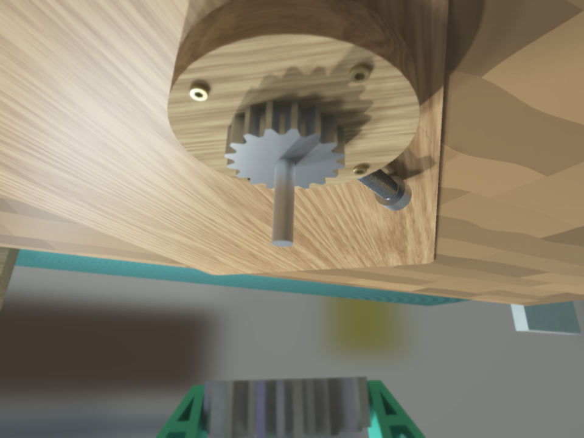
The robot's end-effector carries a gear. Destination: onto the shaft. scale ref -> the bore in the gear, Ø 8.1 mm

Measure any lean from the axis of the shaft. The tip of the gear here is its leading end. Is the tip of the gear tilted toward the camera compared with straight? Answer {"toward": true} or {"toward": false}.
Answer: {"toward": false}
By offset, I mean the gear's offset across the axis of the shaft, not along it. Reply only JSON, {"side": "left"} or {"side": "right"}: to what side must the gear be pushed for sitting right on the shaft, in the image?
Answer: {"side": "left"}
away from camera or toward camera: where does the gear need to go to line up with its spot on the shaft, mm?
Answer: away from camera, 6.5 mm
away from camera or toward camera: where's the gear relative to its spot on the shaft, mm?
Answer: toward camera, 6.5 mm
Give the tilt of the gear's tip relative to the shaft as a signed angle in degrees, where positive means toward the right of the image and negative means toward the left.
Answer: -3°
